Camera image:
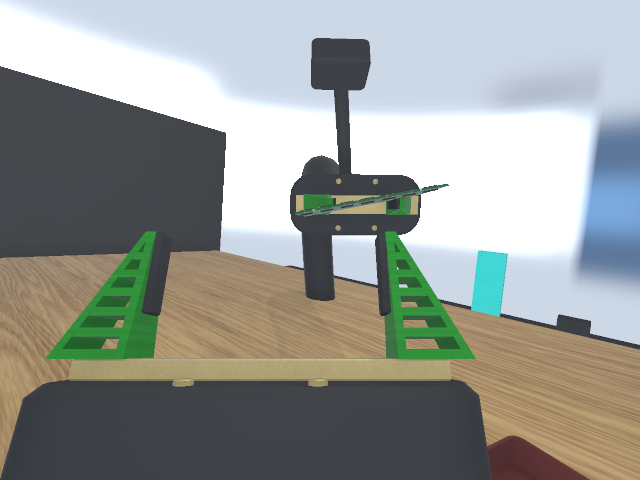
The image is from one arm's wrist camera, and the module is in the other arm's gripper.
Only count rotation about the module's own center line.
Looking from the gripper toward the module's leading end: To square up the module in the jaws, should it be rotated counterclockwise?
Yes
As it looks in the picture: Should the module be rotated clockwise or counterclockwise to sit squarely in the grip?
Clockwise
